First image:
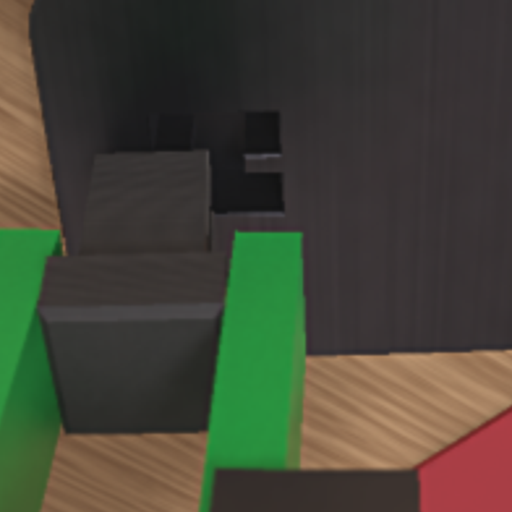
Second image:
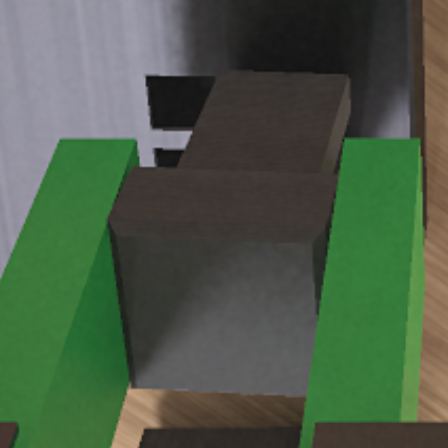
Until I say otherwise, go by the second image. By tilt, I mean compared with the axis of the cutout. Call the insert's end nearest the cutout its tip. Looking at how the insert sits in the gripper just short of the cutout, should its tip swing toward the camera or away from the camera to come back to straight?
Its tip should swing 2° away from the camera.
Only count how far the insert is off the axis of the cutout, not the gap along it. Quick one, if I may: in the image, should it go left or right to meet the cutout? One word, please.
left
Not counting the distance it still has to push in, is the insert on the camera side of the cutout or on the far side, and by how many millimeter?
On the camera side, 5.2 mm.
